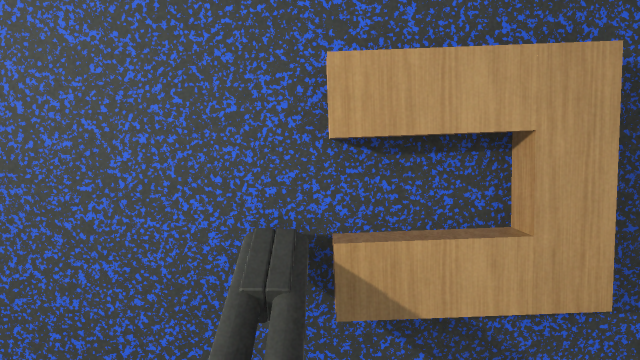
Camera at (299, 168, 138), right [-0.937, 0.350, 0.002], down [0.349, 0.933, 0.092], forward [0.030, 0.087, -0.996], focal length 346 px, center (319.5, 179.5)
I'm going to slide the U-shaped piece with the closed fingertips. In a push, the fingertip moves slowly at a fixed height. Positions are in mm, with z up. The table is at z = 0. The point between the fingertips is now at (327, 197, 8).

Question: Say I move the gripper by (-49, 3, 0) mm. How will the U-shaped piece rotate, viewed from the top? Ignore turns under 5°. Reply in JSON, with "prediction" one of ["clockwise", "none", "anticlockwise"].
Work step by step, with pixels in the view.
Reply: The push goes from (276, 244) to (398, 207).
In the view, it goes mostly right.
The center of mass is at (480, 183).
The push's line passes through the center of mass.
Pushing right, through the center of mass, slides it with almost no turn.
Answer: {"prediction": "none"}
